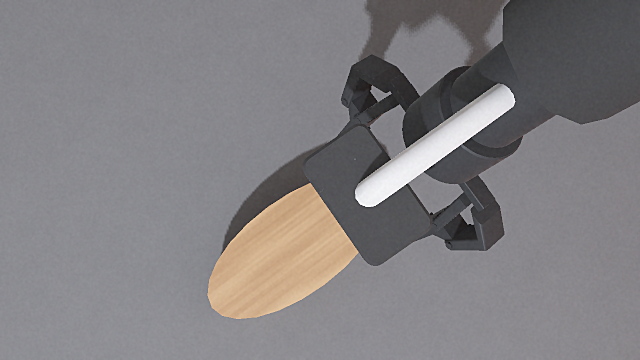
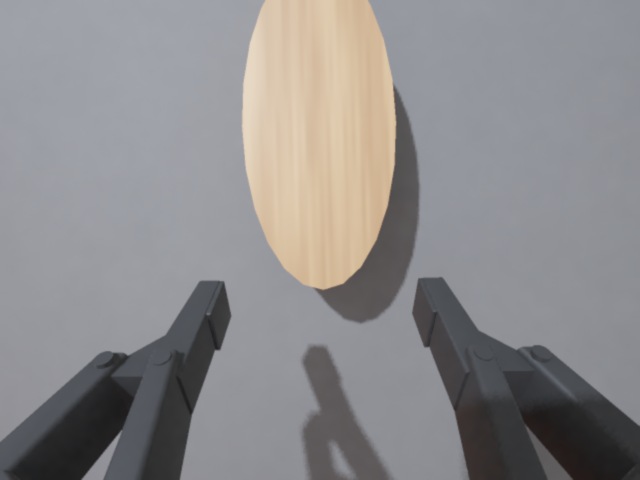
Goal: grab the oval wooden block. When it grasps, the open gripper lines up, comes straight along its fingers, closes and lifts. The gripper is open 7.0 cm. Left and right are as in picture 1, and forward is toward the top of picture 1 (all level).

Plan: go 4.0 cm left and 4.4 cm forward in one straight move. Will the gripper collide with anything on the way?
No
